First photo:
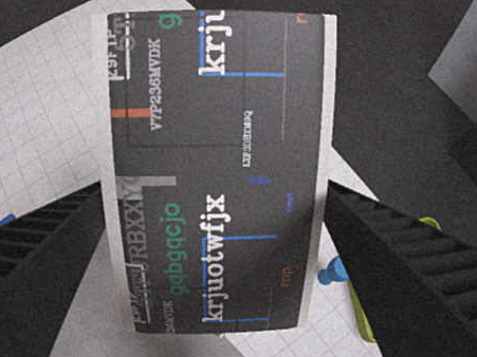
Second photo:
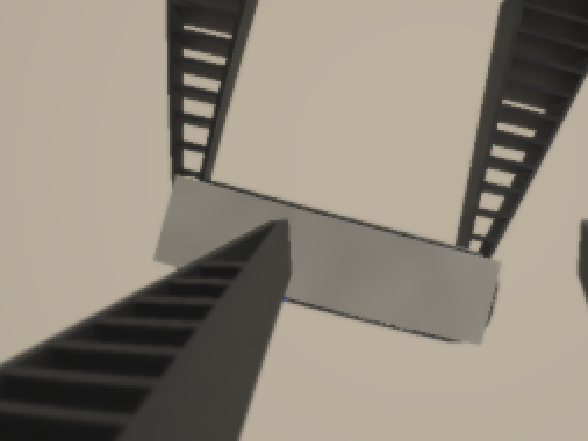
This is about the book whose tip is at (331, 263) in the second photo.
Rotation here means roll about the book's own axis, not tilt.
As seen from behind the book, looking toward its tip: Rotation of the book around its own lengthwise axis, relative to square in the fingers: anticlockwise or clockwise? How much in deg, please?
Anticlockwise, 2 degrees
